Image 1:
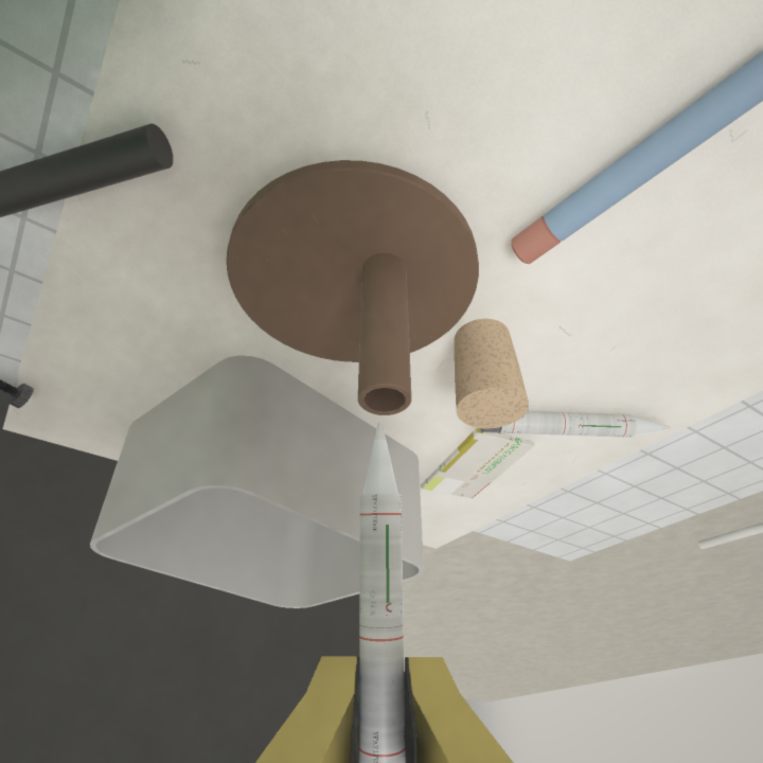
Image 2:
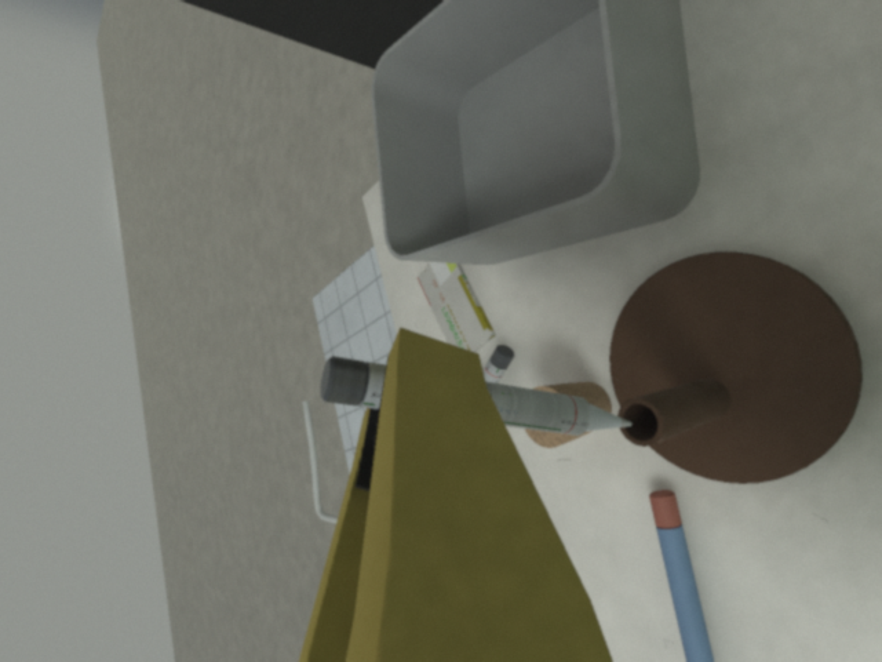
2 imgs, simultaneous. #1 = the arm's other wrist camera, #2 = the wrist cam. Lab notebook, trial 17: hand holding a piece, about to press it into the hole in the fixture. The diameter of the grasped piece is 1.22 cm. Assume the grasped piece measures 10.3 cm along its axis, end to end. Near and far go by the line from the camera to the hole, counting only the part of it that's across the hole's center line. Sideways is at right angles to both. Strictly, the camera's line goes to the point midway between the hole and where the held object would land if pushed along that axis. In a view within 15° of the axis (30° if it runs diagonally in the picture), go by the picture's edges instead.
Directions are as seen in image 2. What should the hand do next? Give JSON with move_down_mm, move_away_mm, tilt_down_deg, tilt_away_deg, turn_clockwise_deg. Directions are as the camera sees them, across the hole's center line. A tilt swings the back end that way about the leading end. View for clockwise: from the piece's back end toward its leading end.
{"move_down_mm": 0.4, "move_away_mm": 1.4, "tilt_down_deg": 20, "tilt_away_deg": -13, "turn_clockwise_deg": 0}
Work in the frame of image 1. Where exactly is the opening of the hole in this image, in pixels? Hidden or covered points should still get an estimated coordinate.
[384, 400]
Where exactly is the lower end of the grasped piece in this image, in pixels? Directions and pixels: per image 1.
[380, 422]
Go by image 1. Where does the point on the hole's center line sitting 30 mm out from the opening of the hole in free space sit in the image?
[384, 487]
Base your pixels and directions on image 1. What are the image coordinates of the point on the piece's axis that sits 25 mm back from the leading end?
[380, 507]
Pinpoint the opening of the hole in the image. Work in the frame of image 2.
[639, 422]
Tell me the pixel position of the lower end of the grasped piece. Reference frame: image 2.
[630, 424]
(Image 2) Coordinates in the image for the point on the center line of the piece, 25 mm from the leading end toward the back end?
[569, 414]
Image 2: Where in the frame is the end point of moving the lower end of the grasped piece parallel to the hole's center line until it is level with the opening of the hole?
[642, 419]
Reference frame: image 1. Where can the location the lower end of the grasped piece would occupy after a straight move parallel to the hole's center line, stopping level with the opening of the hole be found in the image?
[380, 400]
